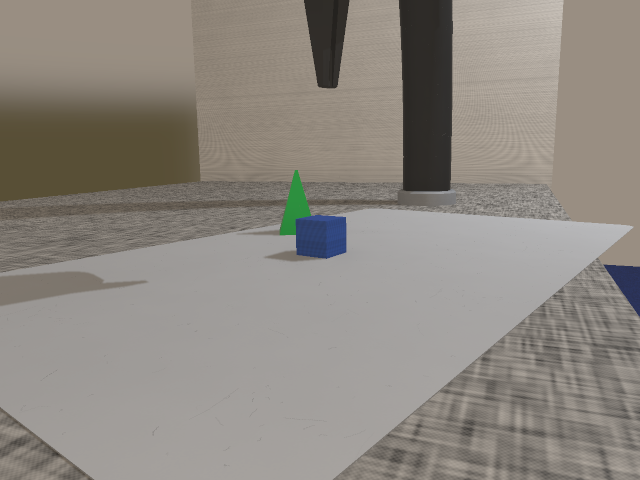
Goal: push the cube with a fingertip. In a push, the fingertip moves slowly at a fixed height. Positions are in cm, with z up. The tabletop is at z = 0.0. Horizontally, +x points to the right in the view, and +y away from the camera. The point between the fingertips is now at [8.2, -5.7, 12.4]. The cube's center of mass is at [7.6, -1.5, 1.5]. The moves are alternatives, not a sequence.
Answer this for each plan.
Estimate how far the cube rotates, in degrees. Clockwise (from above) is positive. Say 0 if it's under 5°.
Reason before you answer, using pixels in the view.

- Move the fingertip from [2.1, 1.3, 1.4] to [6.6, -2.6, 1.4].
Center of mass: [321, 235]
Path: [256, 232] to [307, 239]
Looking along the push, its line passes 1.5 cm right of the center of mass.
Pushing on the right turns it counterclockwise.
Answer: -35

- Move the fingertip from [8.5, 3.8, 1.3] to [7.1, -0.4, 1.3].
Center of mass: [321, 235]
Path: [331, 228] to [314, 235]
Looking along the push, its line passes 0.9 cm right of the center of mass.
Pushing on the right turns it counterclockwise.
Answer: -32

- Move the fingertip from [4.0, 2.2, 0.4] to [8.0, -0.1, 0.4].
Center of mass: [321, 235]
Path: [280, 241] to [326, 245]
Looking along the push, its line passes 1.4 cm left of the center of mass.
Pushing on the left turns it clockwise.
Answer: 28

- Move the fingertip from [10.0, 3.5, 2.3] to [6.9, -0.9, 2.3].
Center of mass: [321, 235]
Path: [346, 216] to [312, 224]
Looking along the push, its line passes 0.9 cm right of the center of mass.
Pushing on the right turns it counterclockwise.
Answer: -39

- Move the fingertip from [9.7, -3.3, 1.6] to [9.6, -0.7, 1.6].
Center of mass: [321, 235]
Path: [348, 237] to [345, 232]
Looking along the push, its line passes 2.0 cm right of the center of mass.
Pushing on the right turns it counterclockwise.
Answer: -24
